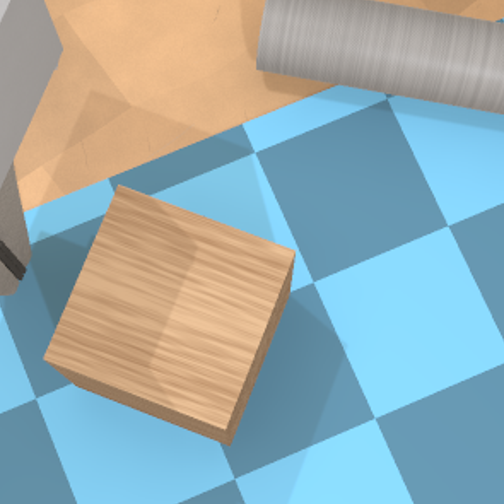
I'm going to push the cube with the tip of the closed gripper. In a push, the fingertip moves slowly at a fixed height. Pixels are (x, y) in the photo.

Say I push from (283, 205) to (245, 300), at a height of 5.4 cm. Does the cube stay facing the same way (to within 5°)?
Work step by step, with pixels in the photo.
In the photo, it goes mostly down.
The center of mass is at (177, 323). Projected to the push's height, it's at (173, 310).
The push's line passes right of the center of mass.
Pushing down, right of the center of mass, turns it clockwise.
Answer: No.
